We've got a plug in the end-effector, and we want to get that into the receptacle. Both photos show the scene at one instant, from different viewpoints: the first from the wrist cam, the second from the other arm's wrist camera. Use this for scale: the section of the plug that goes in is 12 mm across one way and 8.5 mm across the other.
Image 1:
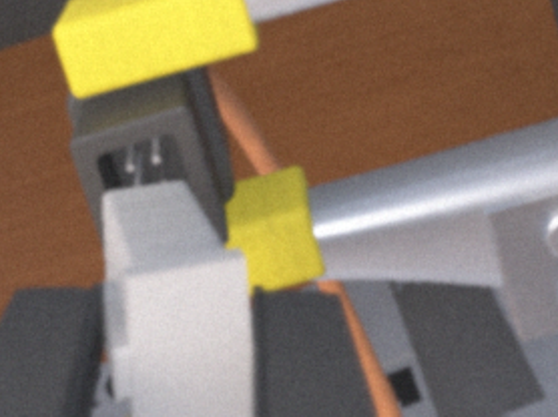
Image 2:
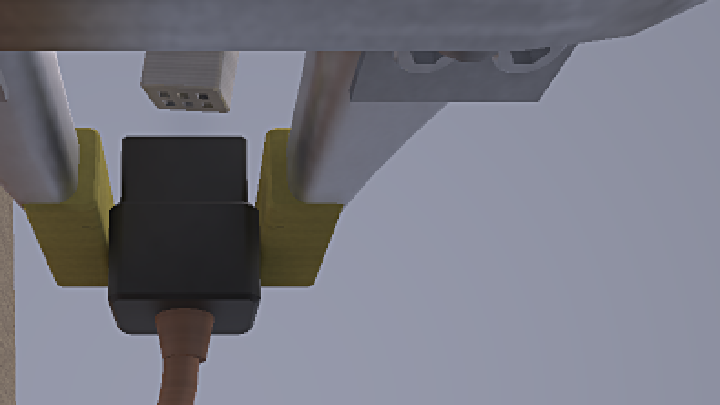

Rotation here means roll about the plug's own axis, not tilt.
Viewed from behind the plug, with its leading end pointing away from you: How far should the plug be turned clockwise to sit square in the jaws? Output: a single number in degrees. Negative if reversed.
5

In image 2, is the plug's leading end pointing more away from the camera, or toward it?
Toward
